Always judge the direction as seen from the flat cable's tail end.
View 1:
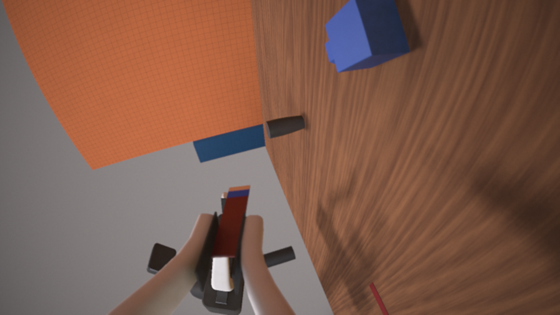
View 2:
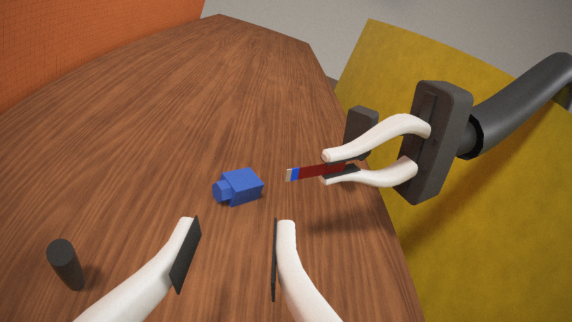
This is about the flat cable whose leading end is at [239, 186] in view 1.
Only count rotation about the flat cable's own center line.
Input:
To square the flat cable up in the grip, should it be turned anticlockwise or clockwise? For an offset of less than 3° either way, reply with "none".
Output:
Clockwise
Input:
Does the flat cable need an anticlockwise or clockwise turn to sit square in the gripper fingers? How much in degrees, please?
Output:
Clockwise, 8.4°
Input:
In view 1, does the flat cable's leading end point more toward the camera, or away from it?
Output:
Away
